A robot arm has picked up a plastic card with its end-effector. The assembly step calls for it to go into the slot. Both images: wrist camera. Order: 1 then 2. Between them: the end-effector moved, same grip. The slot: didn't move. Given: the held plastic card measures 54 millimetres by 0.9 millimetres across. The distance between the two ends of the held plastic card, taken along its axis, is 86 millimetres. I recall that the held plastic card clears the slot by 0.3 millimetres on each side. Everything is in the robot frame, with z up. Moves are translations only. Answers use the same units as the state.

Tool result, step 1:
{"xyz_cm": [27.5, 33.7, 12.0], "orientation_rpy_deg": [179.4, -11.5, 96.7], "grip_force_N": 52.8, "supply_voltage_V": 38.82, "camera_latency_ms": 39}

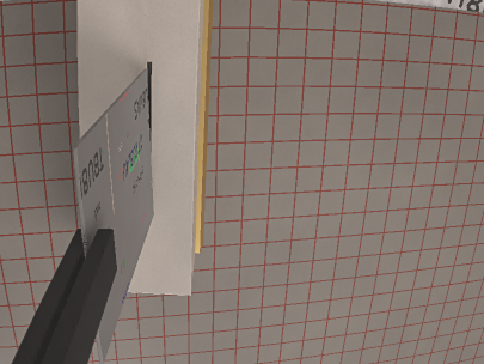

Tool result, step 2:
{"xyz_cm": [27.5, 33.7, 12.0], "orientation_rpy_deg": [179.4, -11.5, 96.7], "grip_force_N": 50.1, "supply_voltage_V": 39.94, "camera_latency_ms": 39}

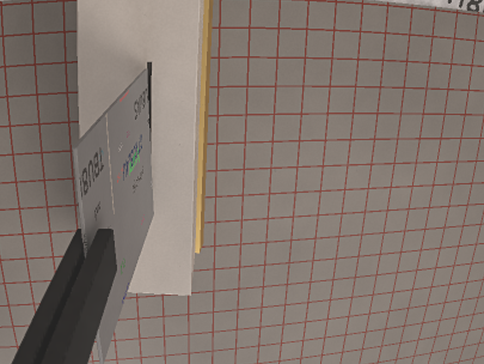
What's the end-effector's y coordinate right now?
33.7 cm
